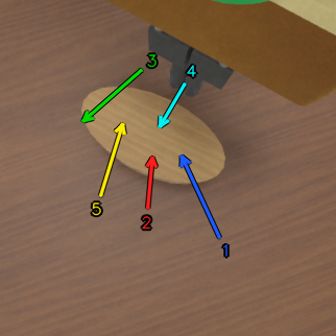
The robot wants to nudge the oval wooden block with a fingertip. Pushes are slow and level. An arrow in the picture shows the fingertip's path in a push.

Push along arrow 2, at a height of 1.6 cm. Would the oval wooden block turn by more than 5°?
No
